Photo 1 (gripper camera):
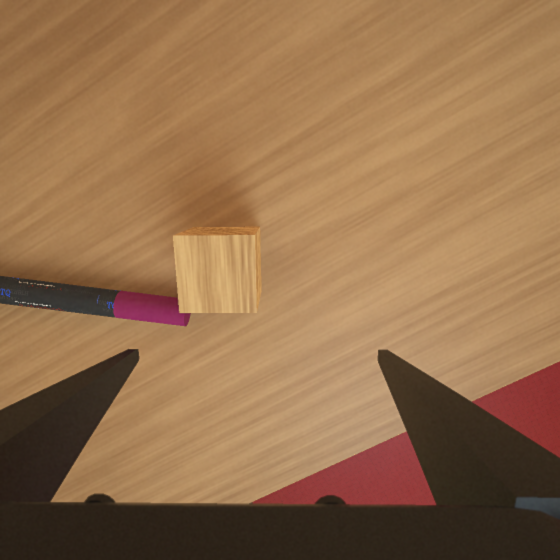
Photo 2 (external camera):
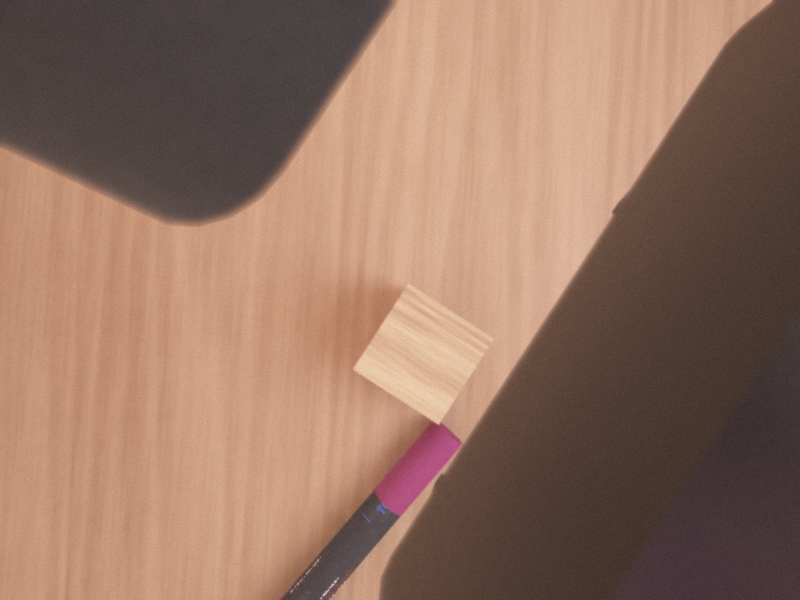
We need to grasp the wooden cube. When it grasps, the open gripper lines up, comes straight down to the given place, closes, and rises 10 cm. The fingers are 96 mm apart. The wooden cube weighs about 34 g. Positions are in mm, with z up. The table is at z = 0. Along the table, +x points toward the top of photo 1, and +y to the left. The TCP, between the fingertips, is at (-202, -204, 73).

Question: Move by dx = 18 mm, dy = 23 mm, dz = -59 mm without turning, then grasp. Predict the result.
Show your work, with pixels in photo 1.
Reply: Open fingertips: (138, 275) and (310, 276)
Their height above the table: 14 mm
Way in: clear.
The fingers overlap it by 25 mm from their tips.
Width at the pads: 38 mm
Once gripped, the pads press on it head-on.
Weight: about 34 g
Center of mass: (222, 266), 7 mm horizontally from the middle of where it's gripped
The pads can hold that.
Answer: It's held firmly, and lifts cleanly.

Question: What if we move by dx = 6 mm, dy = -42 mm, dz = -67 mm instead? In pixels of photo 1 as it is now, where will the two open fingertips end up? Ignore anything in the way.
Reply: (254, 291) and (419, 291)

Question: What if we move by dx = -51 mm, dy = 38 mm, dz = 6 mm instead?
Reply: (58, 469) and (283, 470)

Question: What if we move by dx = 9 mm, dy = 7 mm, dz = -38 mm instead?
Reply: (154, 302) and (345, 303)

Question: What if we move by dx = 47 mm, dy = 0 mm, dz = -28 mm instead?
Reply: (153, 228) and (368, 228)
